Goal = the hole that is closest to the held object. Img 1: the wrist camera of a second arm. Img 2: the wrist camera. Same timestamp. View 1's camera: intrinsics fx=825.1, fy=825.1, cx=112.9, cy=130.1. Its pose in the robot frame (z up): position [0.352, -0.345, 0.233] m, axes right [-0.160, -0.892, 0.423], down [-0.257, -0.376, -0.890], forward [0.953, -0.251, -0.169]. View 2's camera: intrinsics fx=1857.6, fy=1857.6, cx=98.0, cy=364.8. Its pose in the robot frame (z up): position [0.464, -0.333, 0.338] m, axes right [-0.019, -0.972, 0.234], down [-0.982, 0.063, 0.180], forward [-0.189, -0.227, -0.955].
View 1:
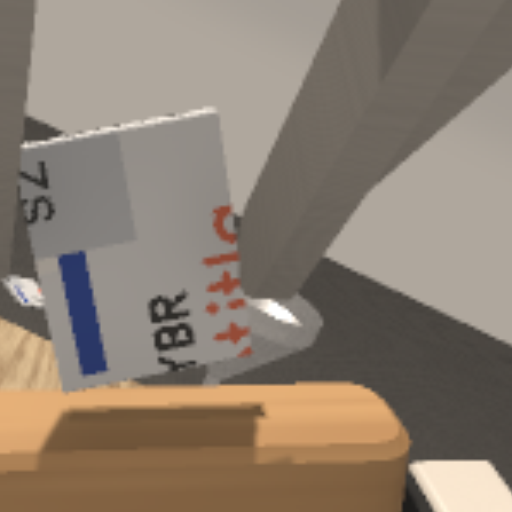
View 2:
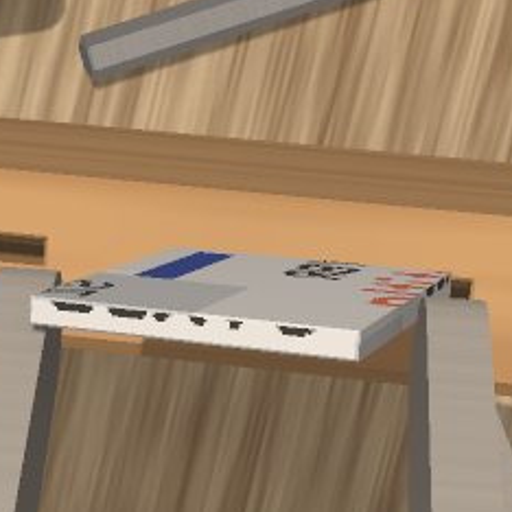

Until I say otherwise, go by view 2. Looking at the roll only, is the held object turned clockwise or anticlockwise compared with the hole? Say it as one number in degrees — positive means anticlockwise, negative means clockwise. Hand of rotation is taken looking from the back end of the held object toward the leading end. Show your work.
Across its leading end, its midline runs from x=309, y=283 to x=310, y=259
Matched to the hole, that would run from x=308, y=283 to x=311, y=259
So it's rolled about 2° anticlockwise
Answer: 2
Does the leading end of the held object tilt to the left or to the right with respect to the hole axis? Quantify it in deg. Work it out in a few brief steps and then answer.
Leading end at x=310, y=271
30 mm back along its center line: x=197, y=323
If it were straight, that would be at x=276, y=332
The difference has a component of 79.7 px to the left
At about 14.33 px/mm, that's 79.7 / 14.33 = 5.6 mm
Its back end leans asin(5.6 / 30) = 11° that way, so its leading end points to the right
Answer: Right, 11 degrees
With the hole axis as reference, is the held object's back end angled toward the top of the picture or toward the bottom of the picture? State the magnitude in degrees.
Up, 1 degree
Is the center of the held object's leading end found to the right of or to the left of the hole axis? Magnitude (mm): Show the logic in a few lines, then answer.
Leading end at x=310, y=271, hole at x=328, y=282
Gap along the axis ≈ 4.9 mm
Pushed straight in, it lands at x=314, y=263
Its miss has a component of 14.3 px to the left
Scale that way ≈ 11.51 px/mm
Offset = 14.3 / 11.51 = 1.2 mm
Answer: Left, 1.2 mm
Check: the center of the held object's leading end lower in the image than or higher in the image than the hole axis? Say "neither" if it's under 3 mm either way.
neither
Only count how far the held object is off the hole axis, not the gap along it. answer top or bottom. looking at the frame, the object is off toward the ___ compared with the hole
top
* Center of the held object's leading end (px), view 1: x=157, y=370
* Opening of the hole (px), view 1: x=168, y=411
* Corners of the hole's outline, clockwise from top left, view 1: x=70, y=408, x=261, y=403, x=266, y=415, x=70, y=420
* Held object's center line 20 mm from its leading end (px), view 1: x=131, y=223
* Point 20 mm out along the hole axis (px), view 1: x=173, y=264
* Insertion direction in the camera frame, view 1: [-0.02, 0.97, 0.26]
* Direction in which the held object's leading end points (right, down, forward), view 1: [0.17, 0.95, 0.27]
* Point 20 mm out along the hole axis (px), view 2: x=310, y=320
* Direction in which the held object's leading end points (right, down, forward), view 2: [0.37, -0.17, 0.92]
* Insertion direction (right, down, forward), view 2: [0.19, -0.19, 0.96]
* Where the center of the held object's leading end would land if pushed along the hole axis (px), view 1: x=155, y=405
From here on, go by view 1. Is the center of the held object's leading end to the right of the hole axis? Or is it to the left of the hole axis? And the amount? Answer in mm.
Left, 1.6 mm
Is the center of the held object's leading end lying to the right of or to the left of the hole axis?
Left
